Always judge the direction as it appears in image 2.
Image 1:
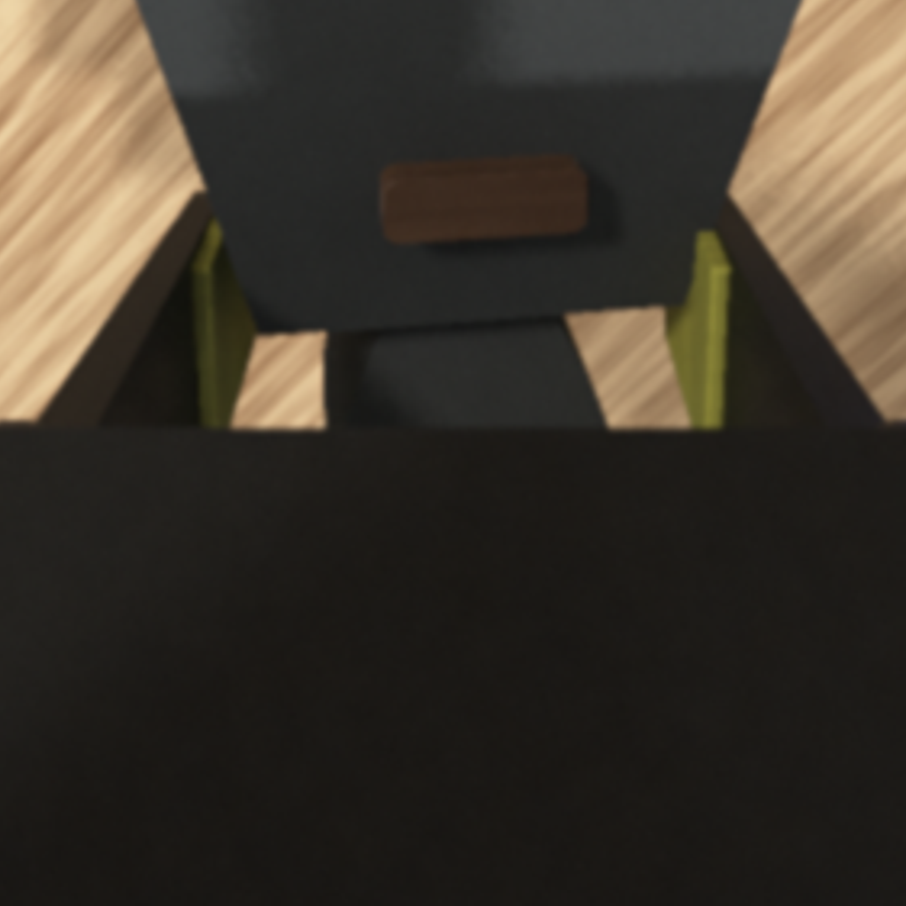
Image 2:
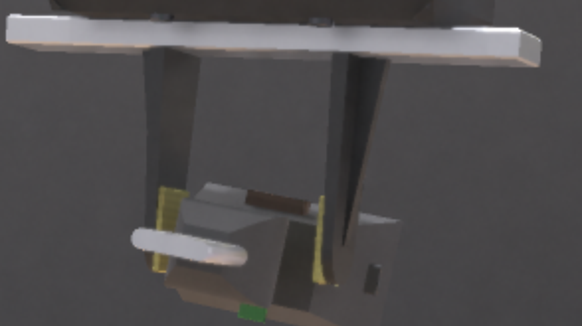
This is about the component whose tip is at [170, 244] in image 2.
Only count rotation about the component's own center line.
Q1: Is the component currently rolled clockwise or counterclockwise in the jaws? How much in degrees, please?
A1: Clockwise, 8°
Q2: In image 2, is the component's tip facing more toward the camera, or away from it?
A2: Toward
